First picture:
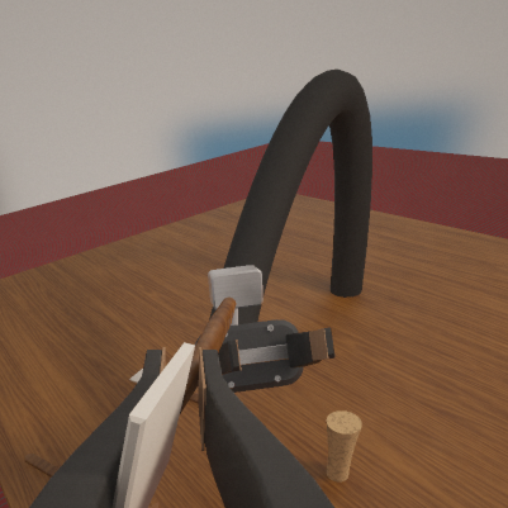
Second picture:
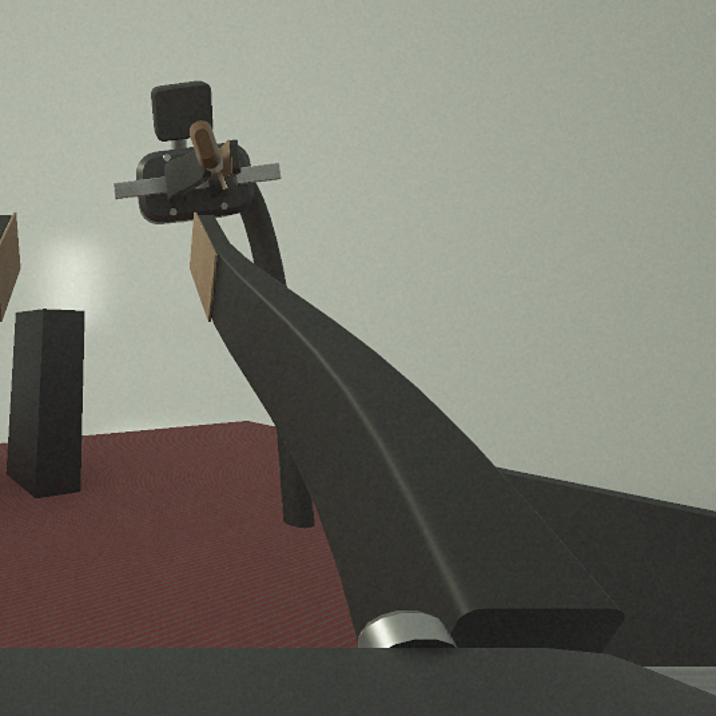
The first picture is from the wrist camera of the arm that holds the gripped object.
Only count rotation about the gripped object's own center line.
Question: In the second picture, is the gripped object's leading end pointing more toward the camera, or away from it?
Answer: Toward
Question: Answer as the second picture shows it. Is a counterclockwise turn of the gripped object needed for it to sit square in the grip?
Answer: No
